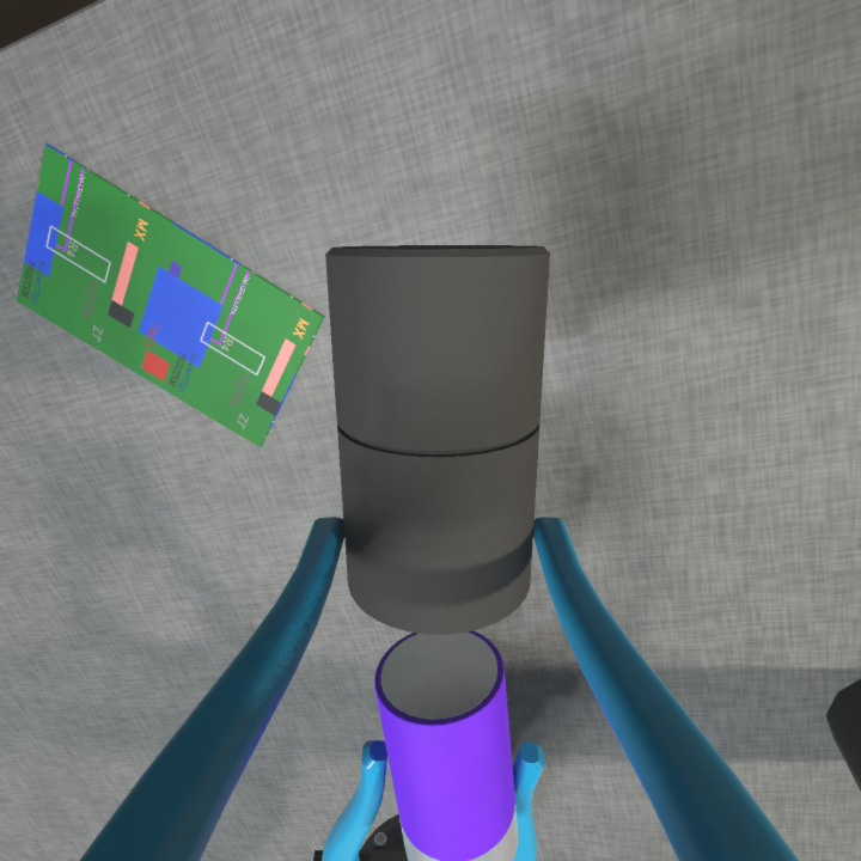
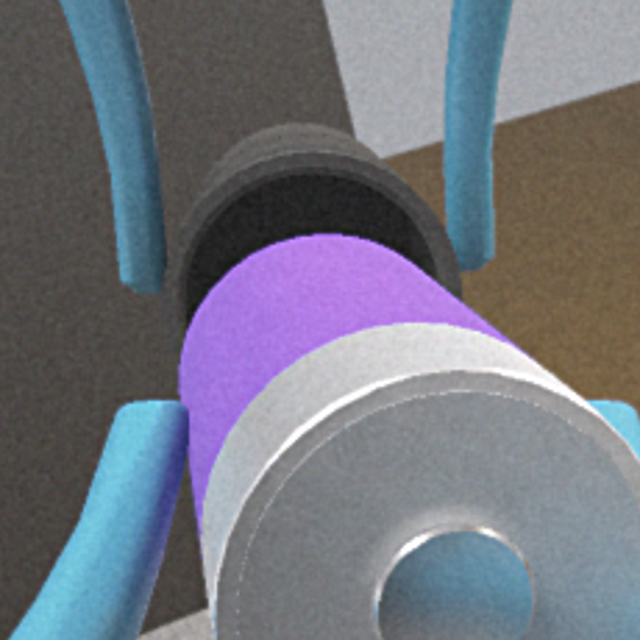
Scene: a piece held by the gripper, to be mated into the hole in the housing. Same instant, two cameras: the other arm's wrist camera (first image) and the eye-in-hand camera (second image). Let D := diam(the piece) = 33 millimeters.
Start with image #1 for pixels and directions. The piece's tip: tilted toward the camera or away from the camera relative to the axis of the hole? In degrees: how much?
toward, 1°
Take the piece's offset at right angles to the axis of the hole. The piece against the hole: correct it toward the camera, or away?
toward the camera
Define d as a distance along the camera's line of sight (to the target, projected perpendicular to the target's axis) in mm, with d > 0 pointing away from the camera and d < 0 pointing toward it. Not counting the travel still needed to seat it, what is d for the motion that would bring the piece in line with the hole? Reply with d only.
-2.6
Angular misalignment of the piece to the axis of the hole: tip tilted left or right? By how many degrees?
left, 6°
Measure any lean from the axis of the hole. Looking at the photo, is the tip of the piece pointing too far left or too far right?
It's pointing too far left.
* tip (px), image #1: [438, 669]
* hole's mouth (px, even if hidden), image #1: [439, 572]
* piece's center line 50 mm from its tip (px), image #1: [457, 807]
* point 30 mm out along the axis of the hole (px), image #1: [439, 675]
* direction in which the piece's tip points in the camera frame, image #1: [-0.11, -0.93, -0.34]
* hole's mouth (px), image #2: [314, 302]
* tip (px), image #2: [323, 375]
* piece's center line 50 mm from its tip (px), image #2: [417, 538]
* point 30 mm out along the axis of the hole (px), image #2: [323, 352]
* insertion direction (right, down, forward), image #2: [-0.11, -0.14, 0.98]
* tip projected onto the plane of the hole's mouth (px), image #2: [314, 320]
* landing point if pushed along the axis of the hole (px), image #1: [438, 566]
